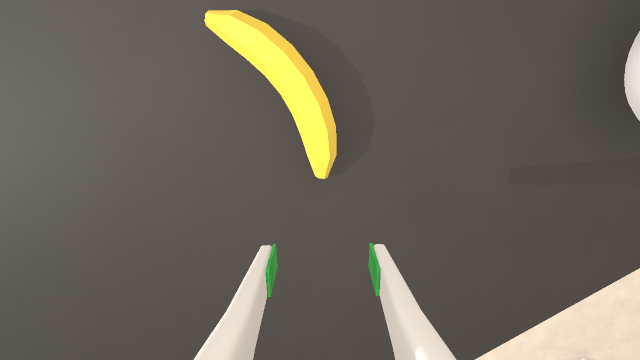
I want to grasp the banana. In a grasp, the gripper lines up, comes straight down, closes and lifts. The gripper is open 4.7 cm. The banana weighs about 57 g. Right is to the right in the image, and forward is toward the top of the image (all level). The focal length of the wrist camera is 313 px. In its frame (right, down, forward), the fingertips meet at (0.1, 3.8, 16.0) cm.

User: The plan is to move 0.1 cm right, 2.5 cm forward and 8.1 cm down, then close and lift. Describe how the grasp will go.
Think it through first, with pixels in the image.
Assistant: Open fingertips: (291, 166) and (356, 165)
Their height above the table: 2.7 cm
Way in: clear.
Between the pads: nothing. They close 0.7 cm short of it.
Answer: The fingers miss it, and close on air.

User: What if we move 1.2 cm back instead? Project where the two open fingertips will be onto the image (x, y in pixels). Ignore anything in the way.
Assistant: (277, 276) and (367, 275)

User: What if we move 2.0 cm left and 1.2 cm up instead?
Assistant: (231, 268) and (330, 268)

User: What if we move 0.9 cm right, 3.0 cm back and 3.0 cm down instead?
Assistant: (298, 272) and (373, 271)

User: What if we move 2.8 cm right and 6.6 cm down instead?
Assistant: (328, 205) and (394, 205)

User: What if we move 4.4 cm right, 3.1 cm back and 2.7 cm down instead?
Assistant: (355, 275) and (431, 275)

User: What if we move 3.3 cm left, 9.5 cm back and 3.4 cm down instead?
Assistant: (242, 347) and (308, 346)

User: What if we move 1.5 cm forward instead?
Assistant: (275, 229) and (370, 228)

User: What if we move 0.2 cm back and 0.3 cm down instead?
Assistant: (277, 256) and (367, 255)
